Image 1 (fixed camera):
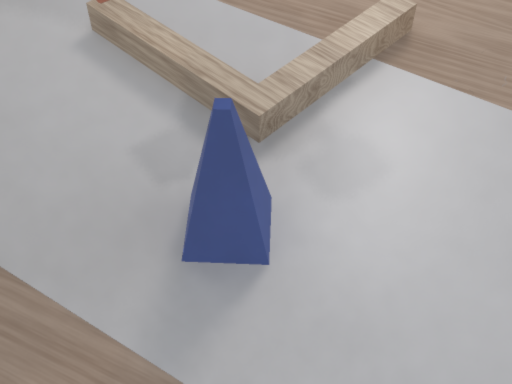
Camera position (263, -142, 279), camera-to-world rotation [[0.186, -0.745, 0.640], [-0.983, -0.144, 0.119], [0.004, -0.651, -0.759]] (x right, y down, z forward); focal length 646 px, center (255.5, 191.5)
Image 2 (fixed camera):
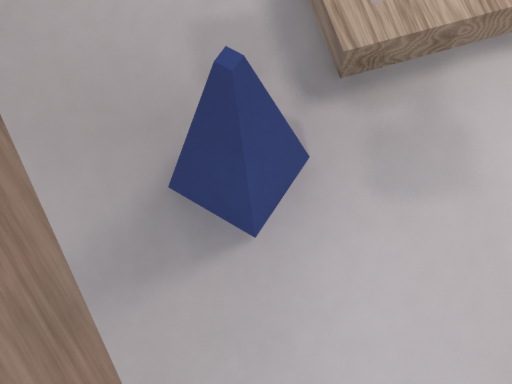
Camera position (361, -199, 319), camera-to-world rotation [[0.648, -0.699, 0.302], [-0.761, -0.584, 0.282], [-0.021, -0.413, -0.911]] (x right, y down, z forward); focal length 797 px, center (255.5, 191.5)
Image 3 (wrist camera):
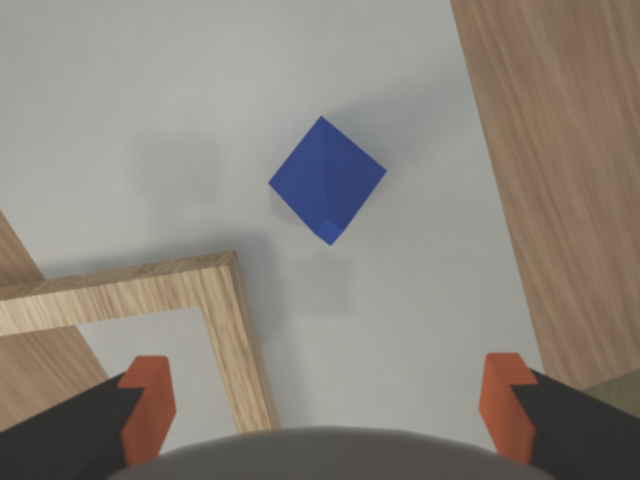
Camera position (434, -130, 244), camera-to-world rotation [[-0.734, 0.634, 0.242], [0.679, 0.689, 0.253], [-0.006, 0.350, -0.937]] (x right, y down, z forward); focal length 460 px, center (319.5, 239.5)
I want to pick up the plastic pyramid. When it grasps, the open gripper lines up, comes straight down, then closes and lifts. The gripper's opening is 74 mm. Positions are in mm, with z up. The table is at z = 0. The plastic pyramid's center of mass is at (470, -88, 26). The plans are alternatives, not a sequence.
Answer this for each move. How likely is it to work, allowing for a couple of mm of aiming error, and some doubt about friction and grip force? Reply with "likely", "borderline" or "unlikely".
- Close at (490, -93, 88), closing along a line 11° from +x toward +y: borderline
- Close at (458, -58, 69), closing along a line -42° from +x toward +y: unlikely
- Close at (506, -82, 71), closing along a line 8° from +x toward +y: unlikely
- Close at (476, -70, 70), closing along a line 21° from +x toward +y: unlikely
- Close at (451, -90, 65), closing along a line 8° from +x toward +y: likely
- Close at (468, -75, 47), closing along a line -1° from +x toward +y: likely
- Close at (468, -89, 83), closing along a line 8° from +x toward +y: likely
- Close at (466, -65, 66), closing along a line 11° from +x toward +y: unlikely
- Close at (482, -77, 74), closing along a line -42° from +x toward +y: unlikely
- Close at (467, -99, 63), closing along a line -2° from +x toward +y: likely
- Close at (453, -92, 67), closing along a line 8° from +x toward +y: likely
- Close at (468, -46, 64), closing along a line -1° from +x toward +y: unlikely
